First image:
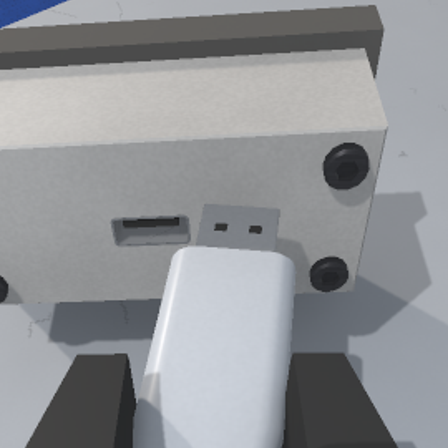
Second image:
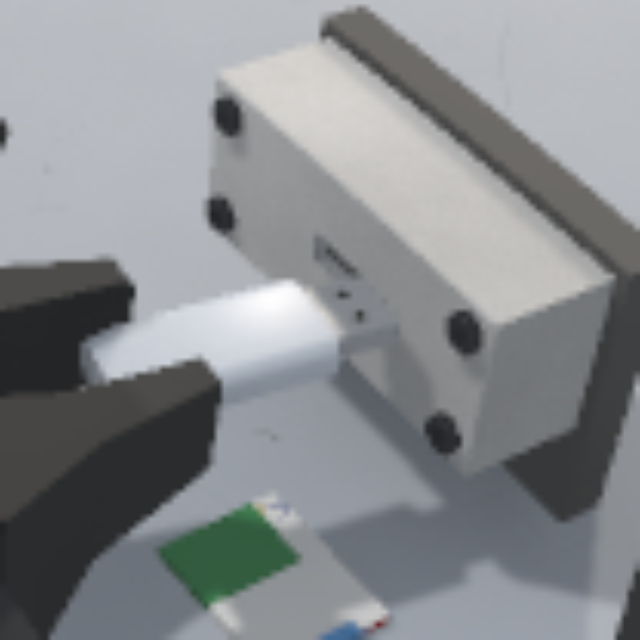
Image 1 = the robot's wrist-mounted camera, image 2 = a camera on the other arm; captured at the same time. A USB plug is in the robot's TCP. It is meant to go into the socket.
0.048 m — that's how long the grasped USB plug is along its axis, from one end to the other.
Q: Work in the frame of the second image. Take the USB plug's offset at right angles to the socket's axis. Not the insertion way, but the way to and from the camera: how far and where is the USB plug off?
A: 14 mm too close to the camera
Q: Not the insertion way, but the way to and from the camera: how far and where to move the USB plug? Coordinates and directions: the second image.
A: 14 mm farther from the camera
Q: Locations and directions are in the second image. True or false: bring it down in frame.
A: False
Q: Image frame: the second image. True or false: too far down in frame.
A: True
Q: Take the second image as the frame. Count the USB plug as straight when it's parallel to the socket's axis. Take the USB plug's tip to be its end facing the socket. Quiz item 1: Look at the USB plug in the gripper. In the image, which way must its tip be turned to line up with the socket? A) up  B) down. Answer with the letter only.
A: A
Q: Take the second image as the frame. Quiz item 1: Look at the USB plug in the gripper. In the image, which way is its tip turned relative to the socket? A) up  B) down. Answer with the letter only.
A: B
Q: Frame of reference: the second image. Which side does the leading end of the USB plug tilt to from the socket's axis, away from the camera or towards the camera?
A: towards
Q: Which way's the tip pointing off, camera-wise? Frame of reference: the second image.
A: Toward the camera.
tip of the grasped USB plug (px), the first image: (241, 217)
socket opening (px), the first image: (151, 231)
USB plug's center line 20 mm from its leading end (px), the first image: (227, 305)
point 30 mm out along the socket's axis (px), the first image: (140, 364)
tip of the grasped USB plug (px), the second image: (381, 307)
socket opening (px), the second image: (338, 268)
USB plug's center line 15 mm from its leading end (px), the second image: (297, 330)
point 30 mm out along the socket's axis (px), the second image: (185, 326)
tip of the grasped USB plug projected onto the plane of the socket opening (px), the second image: (399, 300)
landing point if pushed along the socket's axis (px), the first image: (240, 203)
